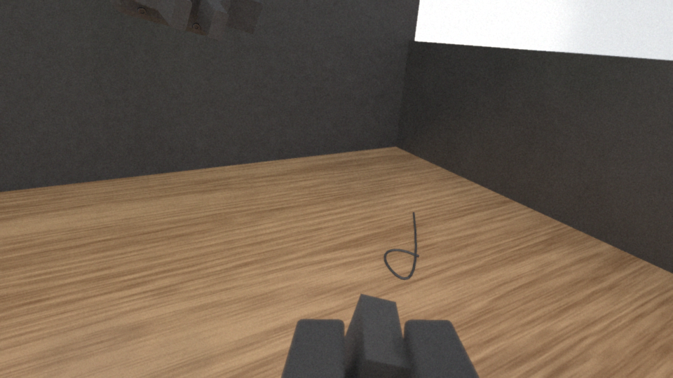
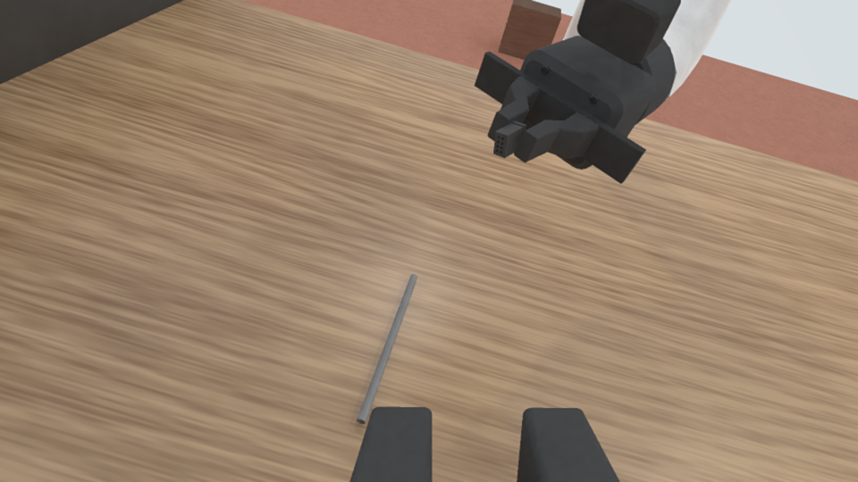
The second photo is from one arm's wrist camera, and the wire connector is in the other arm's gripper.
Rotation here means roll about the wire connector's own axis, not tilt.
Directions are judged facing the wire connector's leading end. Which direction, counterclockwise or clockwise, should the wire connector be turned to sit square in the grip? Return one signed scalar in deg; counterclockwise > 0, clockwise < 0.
-16
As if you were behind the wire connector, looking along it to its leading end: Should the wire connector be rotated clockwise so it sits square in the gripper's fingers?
no
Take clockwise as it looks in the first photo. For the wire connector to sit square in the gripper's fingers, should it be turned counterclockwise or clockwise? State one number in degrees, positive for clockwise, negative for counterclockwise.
-16
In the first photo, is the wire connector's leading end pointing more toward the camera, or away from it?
away
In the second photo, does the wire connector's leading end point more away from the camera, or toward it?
toward
